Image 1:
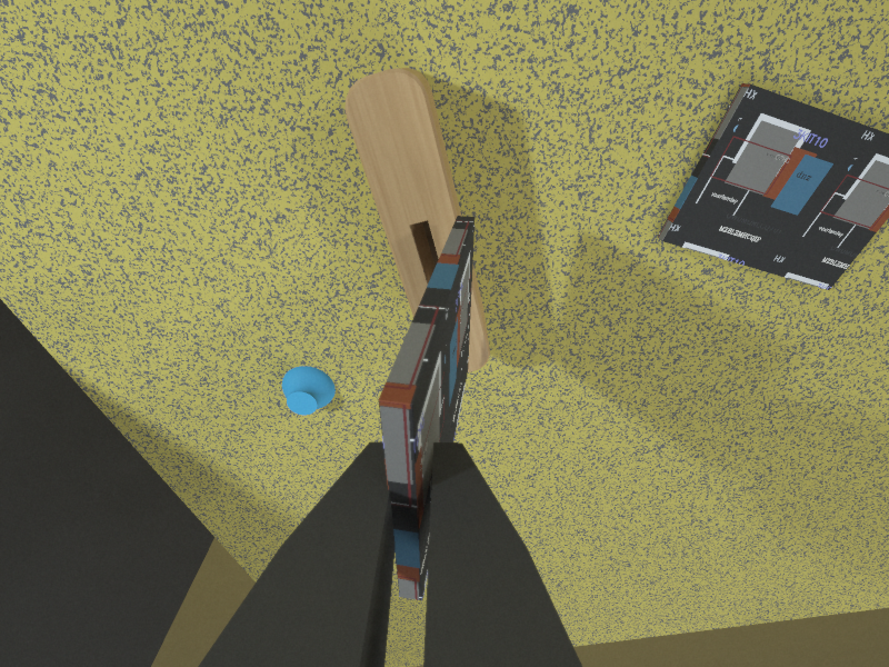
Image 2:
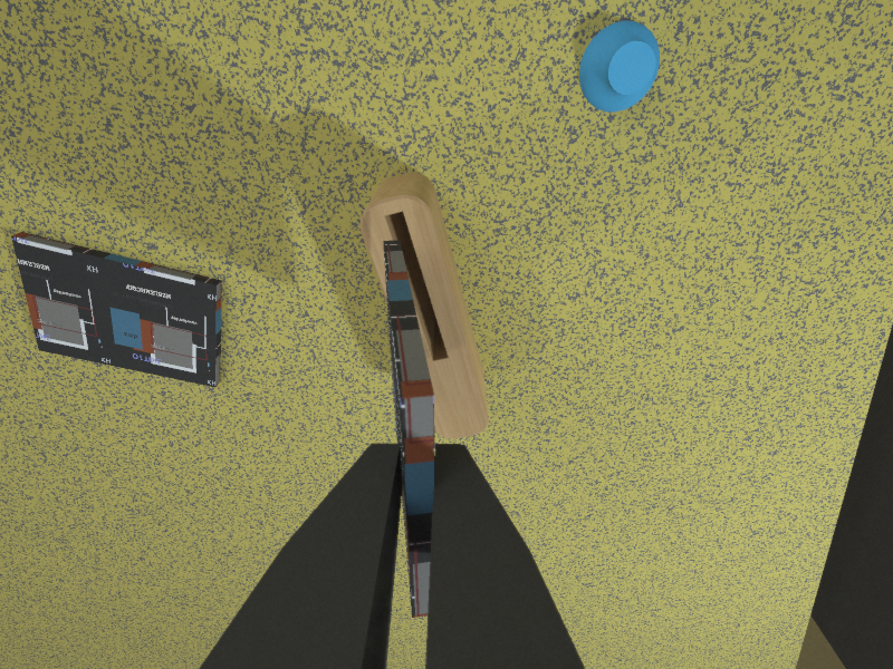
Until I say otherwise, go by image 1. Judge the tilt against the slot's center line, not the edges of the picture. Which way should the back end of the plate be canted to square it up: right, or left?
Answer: It should be canted right.
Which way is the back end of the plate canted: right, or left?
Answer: It's canted left.
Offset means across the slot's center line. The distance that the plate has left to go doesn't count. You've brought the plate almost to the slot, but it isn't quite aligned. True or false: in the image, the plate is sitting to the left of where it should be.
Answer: False
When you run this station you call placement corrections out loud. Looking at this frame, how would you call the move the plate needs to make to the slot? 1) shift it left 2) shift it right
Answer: 1
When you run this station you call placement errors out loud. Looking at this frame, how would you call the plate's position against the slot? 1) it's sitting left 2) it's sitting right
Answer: 2
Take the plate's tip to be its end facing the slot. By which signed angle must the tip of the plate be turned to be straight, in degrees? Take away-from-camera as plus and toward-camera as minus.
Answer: +2°
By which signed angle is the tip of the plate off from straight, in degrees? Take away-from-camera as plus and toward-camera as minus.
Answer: -2°
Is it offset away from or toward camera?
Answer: Toward
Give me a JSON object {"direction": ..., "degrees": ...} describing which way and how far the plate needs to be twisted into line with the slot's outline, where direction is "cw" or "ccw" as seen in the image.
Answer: {"direction": "ccw", "degrees": 15}
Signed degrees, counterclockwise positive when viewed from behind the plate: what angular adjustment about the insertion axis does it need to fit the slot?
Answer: +15
